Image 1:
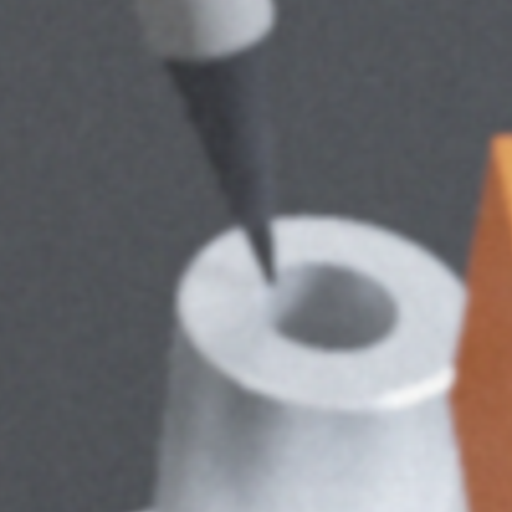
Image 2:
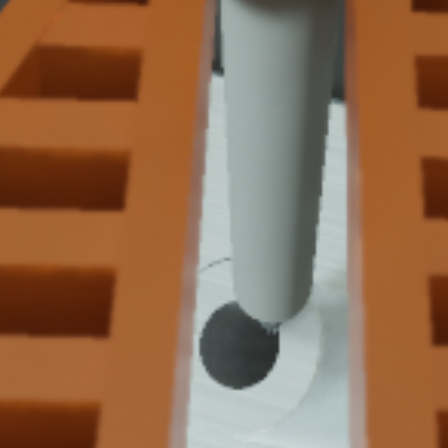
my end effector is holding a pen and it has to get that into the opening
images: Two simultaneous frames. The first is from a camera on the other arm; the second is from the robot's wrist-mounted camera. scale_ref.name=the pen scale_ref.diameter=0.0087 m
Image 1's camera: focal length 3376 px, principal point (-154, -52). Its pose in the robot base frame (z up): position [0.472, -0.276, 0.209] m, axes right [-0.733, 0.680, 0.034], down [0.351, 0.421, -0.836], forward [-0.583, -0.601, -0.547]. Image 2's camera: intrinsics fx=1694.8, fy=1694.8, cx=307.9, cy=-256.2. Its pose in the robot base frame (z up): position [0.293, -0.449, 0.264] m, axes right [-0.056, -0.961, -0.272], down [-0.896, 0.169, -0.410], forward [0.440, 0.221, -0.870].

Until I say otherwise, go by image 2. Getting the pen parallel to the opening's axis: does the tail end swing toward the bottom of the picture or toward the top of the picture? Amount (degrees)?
down, 12.7°

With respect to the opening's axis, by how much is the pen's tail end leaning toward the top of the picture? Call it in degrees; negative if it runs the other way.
12.7

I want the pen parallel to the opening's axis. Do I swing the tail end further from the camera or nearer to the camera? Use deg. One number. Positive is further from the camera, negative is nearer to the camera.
14.0

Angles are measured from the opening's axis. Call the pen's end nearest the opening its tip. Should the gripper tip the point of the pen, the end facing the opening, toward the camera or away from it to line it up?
Toward the camera

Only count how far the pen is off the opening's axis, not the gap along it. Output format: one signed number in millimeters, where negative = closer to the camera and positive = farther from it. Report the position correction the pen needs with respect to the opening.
3.3

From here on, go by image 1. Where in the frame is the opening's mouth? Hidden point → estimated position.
(327, 306)

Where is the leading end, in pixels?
(271, 282)

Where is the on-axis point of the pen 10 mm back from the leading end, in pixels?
(241, 160)

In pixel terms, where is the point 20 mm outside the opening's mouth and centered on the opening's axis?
(361, 72)

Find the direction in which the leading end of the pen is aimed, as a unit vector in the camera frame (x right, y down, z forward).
[0.26, 0.88, 0.40]

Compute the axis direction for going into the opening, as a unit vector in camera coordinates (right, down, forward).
[-0.03, 0.84, 0.55]

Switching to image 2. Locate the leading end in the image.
(271, 329)

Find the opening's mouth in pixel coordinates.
(239, 344)

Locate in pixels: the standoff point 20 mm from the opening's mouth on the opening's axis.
(183, 325)

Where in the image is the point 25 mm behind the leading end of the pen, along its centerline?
(272, 271)

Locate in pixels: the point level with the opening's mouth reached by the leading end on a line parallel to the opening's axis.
(271, 329)

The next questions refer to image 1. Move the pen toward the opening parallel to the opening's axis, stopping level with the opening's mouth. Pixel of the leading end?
(270, 285)
